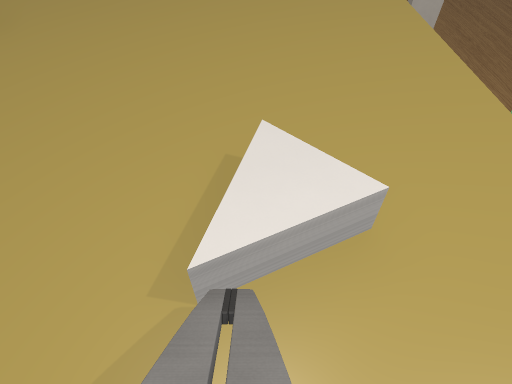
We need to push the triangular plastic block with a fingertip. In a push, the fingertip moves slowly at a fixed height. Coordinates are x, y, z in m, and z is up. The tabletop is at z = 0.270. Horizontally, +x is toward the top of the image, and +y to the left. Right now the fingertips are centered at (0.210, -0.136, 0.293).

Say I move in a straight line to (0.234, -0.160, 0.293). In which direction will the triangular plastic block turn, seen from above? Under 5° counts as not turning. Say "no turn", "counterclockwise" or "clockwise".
no turn
